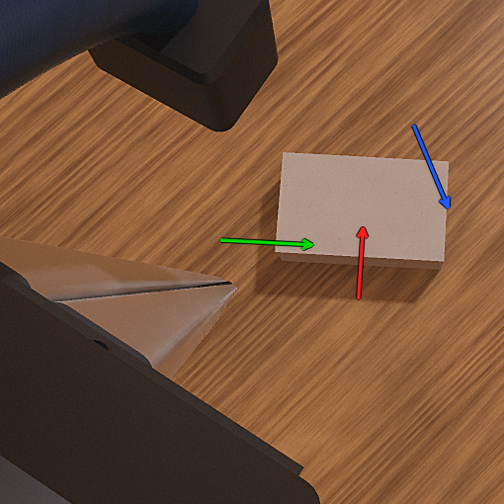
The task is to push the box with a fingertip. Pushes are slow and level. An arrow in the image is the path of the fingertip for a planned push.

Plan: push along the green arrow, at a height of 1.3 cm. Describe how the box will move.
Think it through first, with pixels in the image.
The push goes from (221, 240) to (311, 244).
In the image, it goes mostly right.
The center of mass is at (363, 212).
The push's line passes below the center of mass.
Pushing right, below the center of mass, turns it counterclockwise.
Answer: It slides, and turns counterclockwise by about 10° (seen from above).
